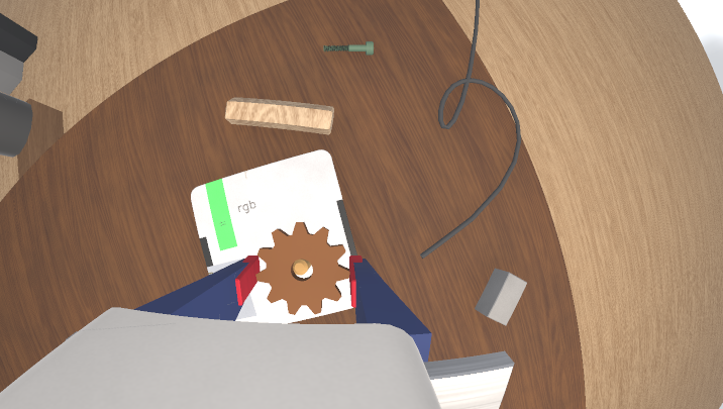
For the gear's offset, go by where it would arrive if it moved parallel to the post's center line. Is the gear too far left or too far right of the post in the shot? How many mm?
Right, 2.2 mm
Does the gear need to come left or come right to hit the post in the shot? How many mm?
Left, 2.2 mm
